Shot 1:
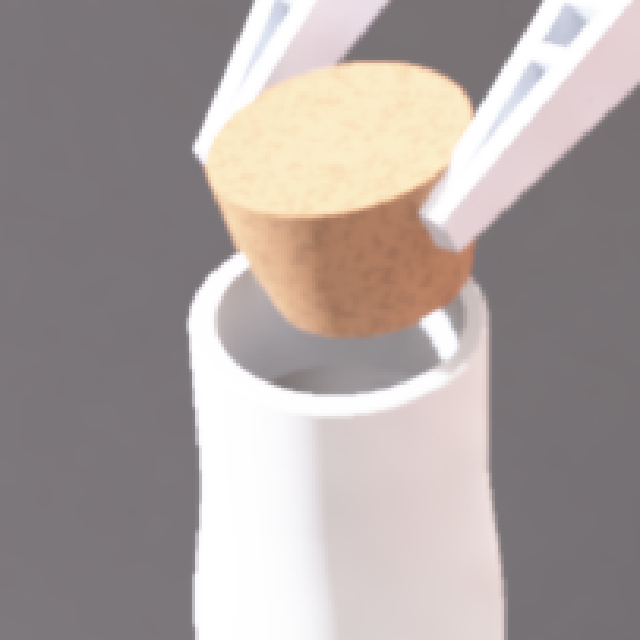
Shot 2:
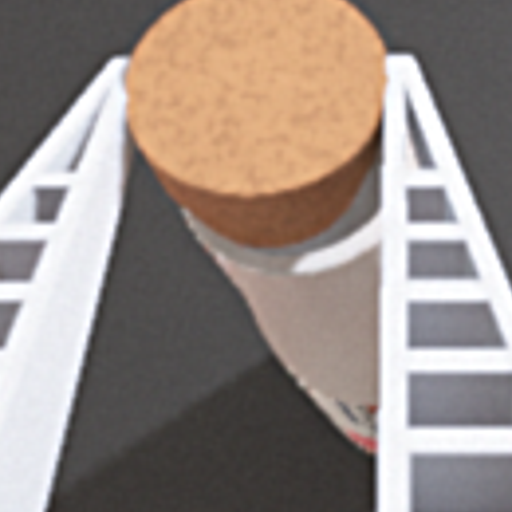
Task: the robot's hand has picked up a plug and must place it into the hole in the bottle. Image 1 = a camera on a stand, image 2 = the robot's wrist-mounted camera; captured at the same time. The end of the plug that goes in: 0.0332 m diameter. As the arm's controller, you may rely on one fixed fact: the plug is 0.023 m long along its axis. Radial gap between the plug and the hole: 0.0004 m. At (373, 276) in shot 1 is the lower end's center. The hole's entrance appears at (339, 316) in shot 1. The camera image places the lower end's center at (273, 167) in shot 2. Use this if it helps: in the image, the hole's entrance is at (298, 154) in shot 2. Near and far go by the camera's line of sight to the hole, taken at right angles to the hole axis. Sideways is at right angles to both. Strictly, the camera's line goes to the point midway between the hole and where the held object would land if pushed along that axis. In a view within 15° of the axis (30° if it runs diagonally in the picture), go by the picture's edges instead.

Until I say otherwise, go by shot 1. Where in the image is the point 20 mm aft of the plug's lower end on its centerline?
(342, 153)

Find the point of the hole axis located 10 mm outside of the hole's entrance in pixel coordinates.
(337, 257)

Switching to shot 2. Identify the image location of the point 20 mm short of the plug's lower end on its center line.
(259, 91)

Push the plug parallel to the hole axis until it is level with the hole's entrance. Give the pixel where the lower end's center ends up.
(282, 182)

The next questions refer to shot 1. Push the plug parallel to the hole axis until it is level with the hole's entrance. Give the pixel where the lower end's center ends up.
(374, 305)

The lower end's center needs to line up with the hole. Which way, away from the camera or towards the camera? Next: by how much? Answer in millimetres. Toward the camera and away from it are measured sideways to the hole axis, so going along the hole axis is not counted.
Towards, 2 mm

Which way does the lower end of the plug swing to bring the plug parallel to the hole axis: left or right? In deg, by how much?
Left, 10 degrees

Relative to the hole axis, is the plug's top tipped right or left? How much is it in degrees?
Left, 10 degrees

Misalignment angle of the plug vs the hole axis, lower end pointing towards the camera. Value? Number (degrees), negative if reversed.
3

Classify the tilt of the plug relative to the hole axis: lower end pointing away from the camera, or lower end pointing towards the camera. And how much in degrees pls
Towards, 3 degrees

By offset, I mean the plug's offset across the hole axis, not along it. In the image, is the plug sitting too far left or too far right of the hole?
Right

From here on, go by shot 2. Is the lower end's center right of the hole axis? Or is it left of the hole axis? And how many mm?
Left, 4 mm

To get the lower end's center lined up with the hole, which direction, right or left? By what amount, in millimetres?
Right, 4 mm
